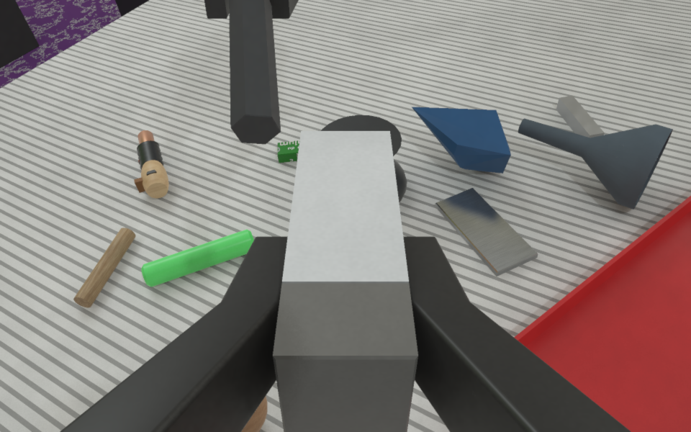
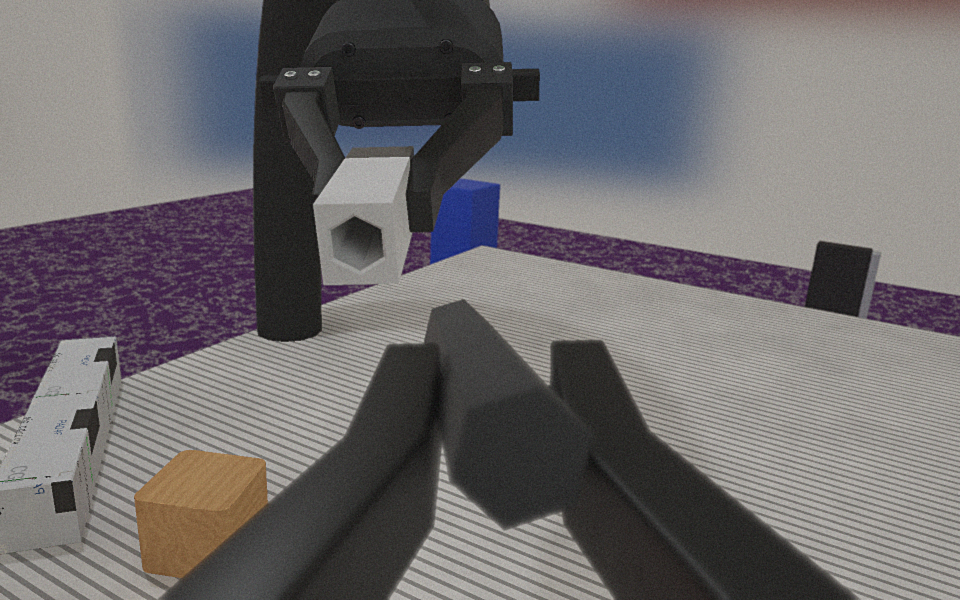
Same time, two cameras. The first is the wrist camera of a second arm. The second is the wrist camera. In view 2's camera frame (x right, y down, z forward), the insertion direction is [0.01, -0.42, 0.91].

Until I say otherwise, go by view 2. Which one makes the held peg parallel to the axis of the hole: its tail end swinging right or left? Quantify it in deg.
1° left
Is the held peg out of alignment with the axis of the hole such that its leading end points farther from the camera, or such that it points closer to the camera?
farther
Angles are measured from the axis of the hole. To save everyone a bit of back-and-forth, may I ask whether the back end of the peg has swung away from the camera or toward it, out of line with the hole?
Toward
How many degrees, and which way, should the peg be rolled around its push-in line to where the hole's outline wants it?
16° counterclockwise.
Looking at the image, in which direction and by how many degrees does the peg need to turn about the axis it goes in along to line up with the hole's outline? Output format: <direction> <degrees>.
counterclockwise 16
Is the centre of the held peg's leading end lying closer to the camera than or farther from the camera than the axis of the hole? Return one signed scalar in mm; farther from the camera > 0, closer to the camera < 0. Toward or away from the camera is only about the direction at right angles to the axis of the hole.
0
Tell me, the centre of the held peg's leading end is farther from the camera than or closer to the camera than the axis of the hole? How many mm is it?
0 mm
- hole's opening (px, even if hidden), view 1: [345, 171]
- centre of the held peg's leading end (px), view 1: [256, 130]
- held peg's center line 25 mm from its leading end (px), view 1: [253, 64]
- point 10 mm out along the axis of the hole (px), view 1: [345, 146]
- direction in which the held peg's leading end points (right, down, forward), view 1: [0.12, 0.85, -0.51]
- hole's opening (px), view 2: [356, 244]
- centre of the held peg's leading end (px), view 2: [455, 331]
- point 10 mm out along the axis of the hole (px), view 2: [349, 261]
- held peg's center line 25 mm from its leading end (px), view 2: [466, 351]
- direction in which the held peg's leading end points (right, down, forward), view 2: [-0.10, -0.09, 0.99]
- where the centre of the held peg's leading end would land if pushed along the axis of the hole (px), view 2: [460, 272]
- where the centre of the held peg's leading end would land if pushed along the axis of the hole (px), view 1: [238, 199]
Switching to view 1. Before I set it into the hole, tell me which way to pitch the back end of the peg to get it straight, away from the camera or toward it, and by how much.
Away from the camera by 18°
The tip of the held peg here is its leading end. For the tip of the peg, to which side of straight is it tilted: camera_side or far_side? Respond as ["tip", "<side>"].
["tip", "far_side"]
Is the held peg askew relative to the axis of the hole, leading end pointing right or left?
right
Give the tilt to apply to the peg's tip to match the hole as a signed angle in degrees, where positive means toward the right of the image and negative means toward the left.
-10°
